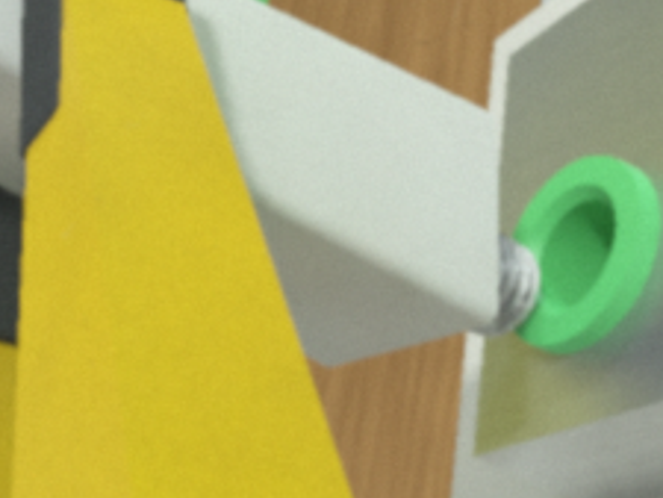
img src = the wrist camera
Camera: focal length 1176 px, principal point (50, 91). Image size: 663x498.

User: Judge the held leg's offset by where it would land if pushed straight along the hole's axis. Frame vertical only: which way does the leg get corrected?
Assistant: Toward the top
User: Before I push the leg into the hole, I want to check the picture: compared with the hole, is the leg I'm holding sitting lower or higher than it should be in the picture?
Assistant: lower
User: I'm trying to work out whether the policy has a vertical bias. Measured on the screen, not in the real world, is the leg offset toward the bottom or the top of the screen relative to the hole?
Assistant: Bottom
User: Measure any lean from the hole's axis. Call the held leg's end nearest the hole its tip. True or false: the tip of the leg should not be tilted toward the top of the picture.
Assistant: False
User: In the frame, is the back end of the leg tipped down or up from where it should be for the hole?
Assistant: up
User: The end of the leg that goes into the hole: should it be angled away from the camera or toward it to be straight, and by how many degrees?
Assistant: Toward the camera, 14°
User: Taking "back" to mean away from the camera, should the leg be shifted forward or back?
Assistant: forward
